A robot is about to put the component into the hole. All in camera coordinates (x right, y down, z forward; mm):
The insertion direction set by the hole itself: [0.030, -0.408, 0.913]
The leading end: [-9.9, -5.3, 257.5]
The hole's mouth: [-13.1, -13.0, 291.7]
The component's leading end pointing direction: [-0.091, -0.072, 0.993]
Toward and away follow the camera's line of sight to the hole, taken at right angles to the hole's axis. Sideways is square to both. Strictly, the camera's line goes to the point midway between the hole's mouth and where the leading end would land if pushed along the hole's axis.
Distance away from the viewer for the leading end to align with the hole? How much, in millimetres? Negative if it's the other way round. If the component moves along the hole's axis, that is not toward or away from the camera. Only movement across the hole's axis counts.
8
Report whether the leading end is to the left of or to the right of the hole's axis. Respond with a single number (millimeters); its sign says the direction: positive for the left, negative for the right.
-3
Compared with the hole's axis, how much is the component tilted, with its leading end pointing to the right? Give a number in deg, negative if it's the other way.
-3.2
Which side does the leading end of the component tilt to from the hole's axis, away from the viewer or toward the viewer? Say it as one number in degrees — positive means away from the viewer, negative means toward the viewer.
20.9
